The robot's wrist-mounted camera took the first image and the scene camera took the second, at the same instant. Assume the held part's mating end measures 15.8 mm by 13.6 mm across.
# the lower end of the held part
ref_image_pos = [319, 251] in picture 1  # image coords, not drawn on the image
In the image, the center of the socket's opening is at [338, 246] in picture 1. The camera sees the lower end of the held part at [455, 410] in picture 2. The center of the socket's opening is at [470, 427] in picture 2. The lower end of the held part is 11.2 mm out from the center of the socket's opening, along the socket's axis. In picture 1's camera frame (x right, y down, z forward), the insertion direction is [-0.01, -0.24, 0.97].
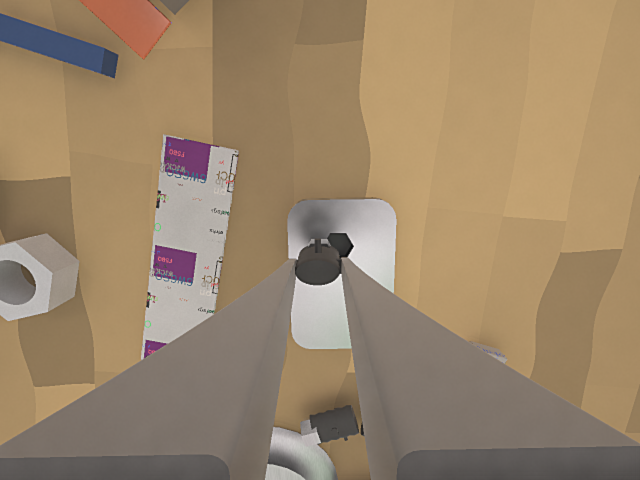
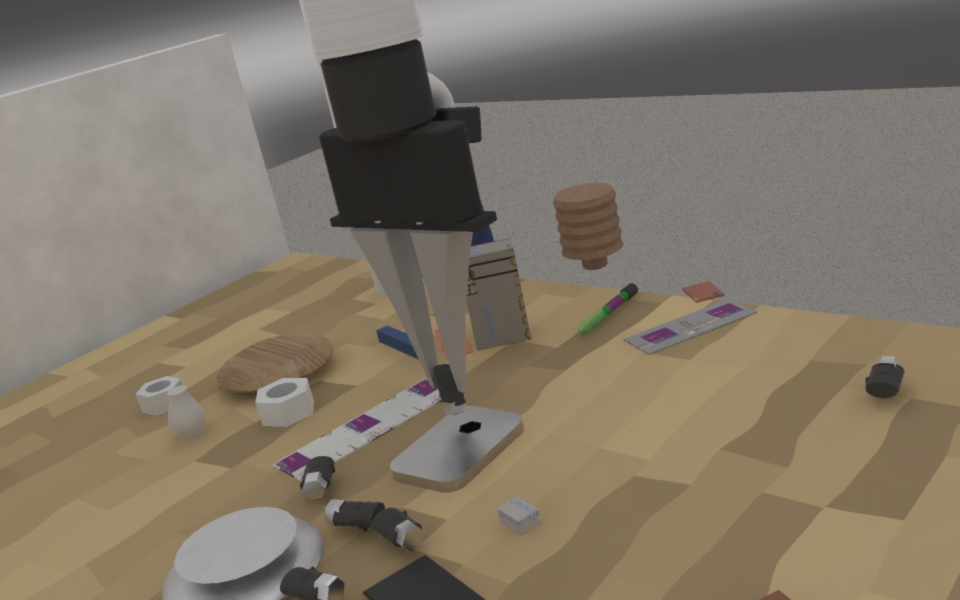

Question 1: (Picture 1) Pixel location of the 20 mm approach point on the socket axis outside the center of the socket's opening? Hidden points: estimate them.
[340, 257]
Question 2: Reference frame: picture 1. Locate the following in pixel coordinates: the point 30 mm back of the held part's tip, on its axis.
[317, 271]
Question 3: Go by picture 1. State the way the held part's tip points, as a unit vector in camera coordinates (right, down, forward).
[0.02, -0.24, 0.97]
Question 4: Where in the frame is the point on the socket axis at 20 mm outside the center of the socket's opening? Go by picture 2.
[464, 401]
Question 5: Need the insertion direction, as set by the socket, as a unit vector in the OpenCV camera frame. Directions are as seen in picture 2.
[0.19, 0.91, 0.37]
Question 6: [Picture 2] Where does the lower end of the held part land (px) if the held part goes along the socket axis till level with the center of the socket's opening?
[458, 424]
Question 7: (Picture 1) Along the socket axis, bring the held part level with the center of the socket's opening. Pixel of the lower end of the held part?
[319, 246]
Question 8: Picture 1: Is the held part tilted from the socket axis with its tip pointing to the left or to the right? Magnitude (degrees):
Right, 1 degree
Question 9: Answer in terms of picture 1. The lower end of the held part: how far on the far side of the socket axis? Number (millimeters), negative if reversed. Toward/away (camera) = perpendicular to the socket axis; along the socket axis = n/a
-1
